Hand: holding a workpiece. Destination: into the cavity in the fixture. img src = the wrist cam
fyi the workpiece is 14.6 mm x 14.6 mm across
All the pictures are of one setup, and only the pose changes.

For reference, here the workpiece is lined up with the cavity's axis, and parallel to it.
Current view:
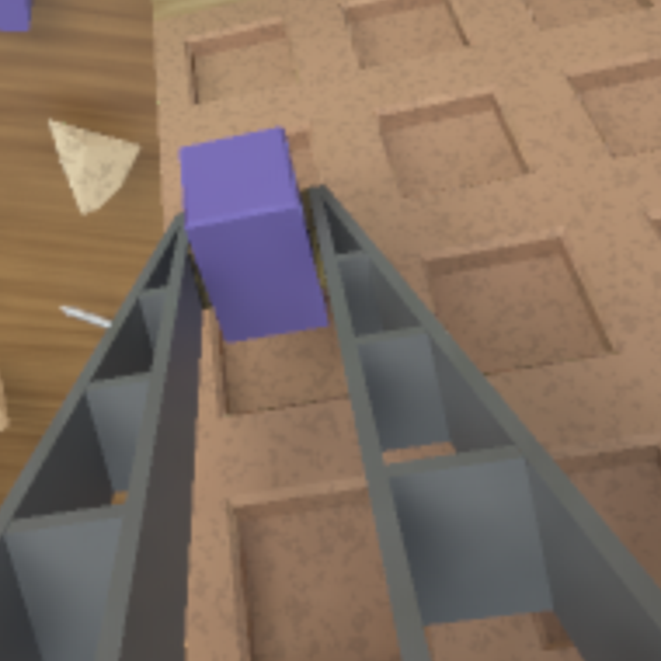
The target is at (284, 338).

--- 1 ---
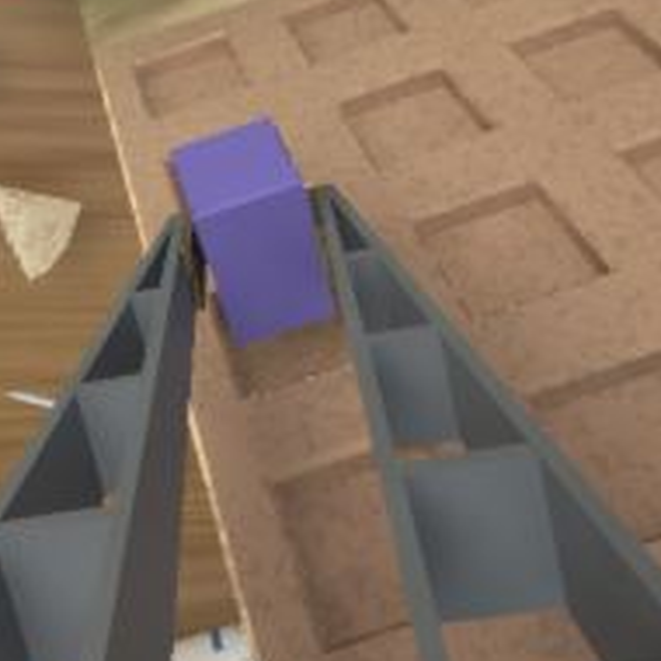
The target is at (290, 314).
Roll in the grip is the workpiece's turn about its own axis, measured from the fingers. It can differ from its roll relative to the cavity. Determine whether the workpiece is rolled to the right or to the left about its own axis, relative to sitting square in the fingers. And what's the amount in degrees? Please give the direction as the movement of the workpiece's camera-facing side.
11 degrees right
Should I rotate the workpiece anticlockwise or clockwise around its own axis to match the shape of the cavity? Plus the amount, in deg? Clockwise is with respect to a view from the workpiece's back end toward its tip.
0 degrees
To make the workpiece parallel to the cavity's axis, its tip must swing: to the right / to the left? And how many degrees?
0 degrees
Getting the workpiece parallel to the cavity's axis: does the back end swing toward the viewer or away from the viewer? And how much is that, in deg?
0 degrees
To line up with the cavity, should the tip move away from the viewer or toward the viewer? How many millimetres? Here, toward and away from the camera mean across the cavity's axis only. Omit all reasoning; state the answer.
1 mm away

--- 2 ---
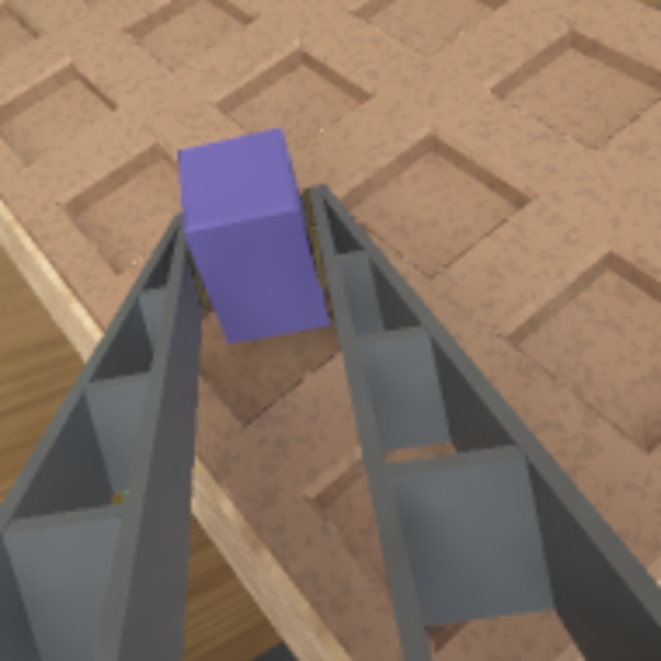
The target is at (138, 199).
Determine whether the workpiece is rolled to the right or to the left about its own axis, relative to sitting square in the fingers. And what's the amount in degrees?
0 degrees
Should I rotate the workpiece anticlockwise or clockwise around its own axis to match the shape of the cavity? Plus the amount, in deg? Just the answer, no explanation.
31 degrees anticlockwise
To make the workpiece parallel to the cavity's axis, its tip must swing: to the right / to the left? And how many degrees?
1 degree left
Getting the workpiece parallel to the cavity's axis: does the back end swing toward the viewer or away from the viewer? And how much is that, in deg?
0 degrees
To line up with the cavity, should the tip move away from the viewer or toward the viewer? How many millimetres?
31 mm away

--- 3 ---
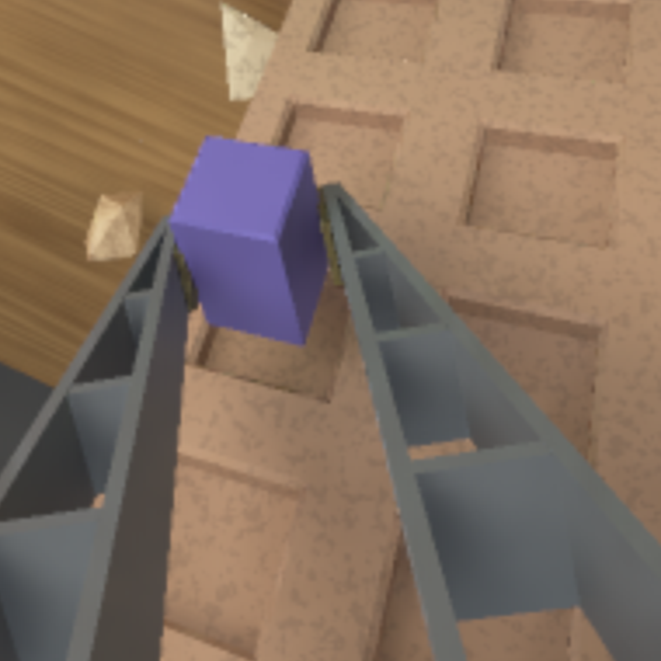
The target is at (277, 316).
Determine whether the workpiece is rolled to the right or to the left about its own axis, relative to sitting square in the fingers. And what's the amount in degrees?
25 degrees left
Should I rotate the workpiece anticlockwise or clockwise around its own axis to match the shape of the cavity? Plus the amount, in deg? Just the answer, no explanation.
0 degrees
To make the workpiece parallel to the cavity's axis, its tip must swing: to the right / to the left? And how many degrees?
0 degrees
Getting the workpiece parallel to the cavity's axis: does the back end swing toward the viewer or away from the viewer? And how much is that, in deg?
0 degrees
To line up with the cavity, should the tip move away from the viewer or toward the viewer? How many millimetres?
2 mm away

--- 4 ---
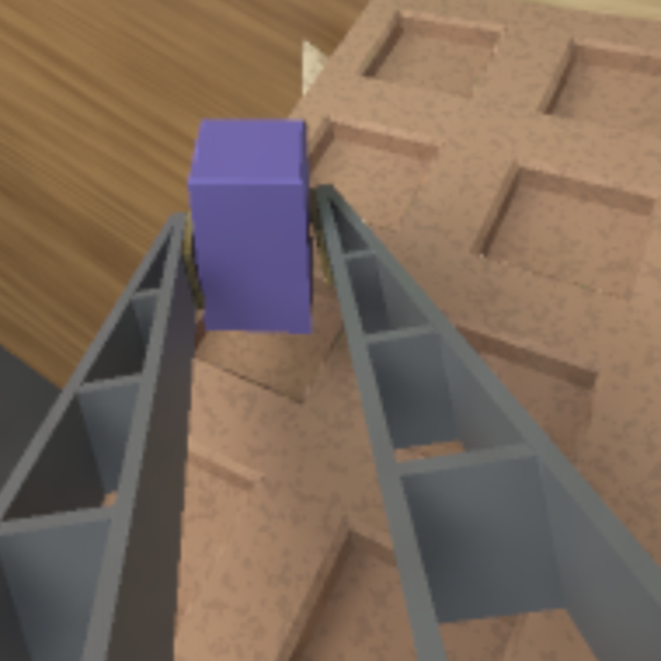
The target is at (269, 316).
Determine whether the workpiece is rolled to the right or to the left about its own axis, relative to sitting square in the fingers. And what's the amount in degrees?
9 degrees left
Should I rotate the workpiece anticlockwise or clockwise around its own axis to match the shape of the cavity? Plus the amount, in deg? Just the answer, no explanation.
25 degrees clockwise
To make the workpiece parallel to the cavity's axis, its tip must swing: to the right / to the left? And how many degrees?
7 degrees right
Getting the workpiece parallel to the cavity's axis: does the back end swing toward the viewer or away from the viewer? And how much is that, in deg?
7 degrees toward
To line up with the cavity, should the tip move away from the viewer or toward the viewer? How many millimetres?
4 mm away

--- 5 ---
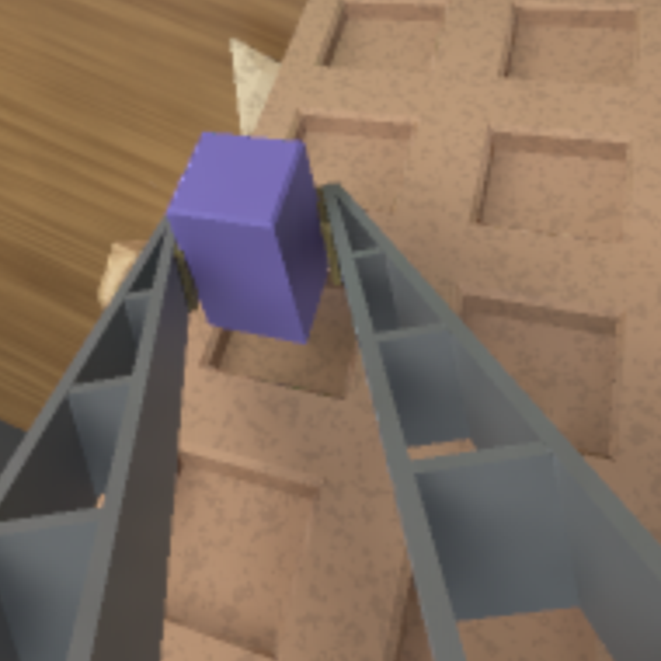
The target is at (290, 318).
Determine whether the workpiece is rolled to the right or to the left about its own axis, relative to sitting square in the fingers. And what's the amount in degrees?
24 degrees left
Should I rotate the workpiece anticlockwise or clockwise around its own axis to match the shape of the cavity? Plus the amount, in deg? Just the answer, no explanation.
0 degrees
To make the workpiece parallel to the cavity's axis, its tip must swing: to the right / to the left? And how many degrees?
0 degrees
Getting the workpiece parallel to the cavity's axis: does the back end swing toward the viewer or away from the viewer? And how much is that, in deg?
0 degrees
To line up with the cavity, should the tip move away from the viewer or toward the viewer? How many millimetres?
2 mm away

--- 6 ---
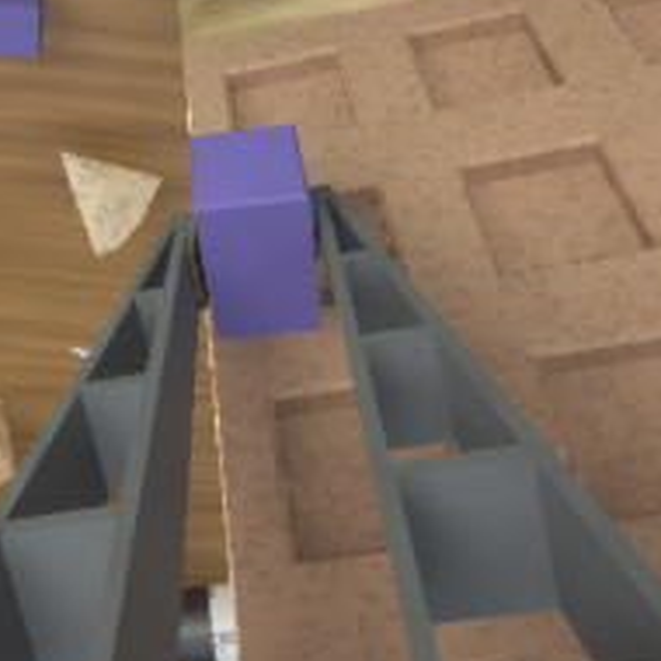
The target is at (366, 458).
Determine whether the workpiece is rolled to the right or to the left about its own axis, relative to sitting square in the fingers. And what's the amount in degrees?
0 degrees
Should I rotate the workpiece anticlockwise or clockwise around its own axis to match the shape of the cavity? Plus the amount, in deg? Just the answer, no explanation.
1 degree anticlockwise
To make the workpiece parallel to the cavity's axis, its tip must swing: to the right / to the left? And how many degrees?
6 degrees right
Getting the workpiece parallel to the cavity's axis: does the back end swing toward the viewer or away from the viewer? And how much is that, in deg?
3 degrees toward
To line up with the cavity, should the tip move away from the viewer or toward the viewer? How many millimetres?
26 mm toward

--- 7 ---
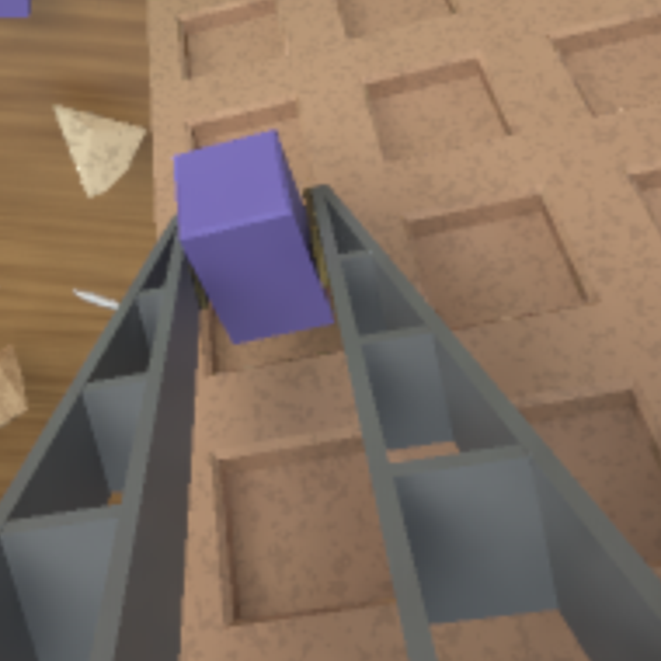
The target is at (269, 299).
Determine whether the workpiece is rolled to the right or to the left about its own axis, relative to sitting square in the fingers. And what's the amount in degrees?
0 degrees
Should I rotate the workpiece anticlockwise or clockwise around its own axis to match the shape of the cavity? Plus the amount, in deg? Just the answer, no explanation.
0 degrees
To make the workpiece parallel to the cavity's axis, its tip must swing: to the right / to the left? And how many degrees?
2 degrees left
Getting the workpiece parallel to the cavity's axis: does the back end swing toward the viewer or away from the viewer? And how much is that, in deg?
2 degrees away
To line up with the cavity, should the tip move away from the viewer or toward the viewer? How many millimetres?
6 mm away
